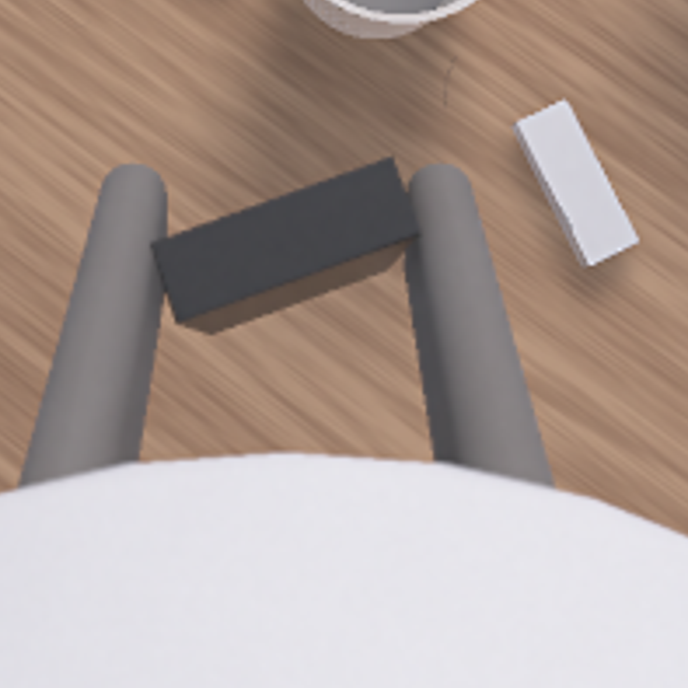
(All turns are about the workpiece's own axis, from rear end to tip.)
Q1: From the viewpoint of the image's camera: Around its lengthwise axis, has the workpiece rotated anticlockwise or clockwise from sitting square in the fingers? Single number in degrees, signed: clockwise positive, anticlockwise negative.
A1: -20

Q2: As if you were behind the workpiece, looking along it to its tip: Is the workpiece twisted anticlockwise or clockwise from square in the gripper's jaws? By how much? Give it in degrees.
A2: 20 degrees anticlockwise

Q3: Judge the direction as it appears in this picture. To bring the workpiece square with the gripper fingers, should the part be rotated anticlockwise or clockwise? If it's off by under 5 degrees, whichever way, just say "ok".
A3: Clockwise
